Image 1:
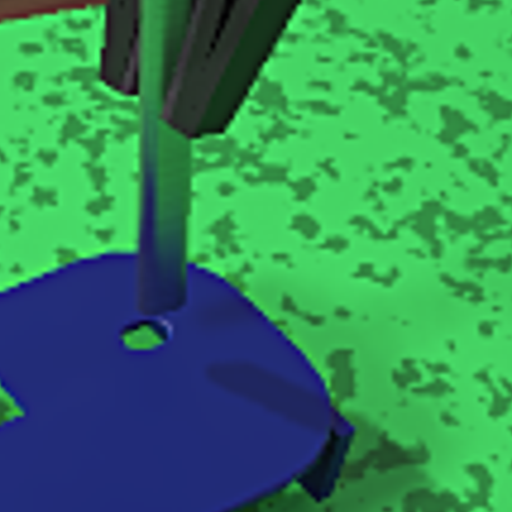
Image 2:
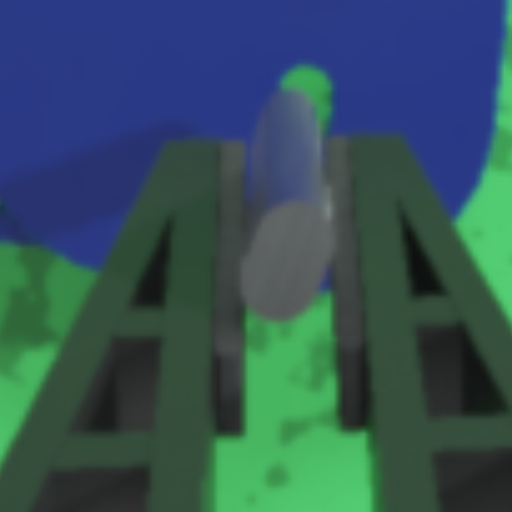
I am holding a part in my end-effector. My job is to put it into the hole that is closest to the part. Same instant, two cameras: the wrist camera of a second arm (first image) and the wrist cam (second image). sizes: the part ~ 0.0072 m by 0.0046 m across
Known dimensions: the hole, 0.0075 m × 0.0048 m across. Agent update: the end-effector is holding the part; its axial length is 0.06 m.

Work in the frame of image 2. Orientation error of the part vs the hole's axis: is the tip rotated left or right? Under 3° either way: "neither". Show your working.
Tip at [284, 127]
50 mm back along its center line: [286, 230]
If it were straight, that would be at [226, 316]
The difference has a component of 60.9 px right
At about 15.81 px/mm, that's 60.9 / 15.81 = 3.9 mm
Its rear end leans asin(3.9 / 50) = 4° that way, so its tip points left
=> left

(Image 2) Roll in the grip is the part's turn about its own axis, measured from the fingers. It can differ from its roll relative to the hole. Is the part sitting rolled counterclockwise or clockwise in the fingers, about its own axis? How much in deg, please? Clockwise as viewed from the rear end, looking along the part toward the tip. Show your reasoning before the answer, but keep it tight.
Across its tip, its midline runs from [260, 118] to [308, 136]
Square in the fingers, that would run from [258, 128] to [310, 126]
So it's rolled about 23° clockwise
=> clockwise, 23°

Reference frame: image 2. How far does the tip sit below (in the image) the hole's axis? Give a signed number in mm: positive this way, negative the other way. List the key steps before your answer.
Tip at [284, 127], hole at [304, 108]
Gap along the axis ≈ 7.4 mm
Pushed straight in, it lands at [290, 108]
Its miss has a component of 0.0 px toward the bottom of the picture
Scale that way ≈ 10.71 px/mm
Offset = 0.0 / 10.71 = 0.0 mm
=> 0.0

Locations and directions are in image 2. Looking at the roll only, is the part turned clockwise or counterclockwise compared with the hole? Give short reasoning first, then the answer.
Across its tip, its midline runs from [260, 118] to [308, 136]
Matched to the hole, that would run from [258, 125] to [310, 129]
So it's rolled about 16° clockwise
=> clockwise

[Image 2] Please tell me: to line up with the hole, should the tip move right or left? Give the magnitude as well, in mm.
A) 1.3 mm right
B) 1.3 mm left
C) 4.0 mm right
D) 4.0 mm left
A

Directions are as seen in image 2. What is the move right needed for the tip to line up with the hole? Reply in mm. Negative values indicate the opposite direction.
+1.3

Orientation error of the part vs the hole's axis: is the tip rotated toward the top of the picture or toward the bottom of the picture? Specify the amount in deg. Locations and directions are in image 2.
down, 6°
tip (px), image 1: [160, 301]
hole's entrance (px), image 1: [146, 333]
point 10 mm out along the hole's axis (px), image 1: [157, 283]
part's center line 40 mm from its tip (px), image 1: [168, 70]
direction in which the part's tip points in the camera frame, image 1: [0.09, 0.63, 0.77]
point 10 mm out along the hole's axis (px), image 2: [296, 134]
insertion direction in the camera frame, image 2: [0.00, -0.09, 1.00]
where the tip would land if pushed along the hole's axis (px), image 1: [152, 338]
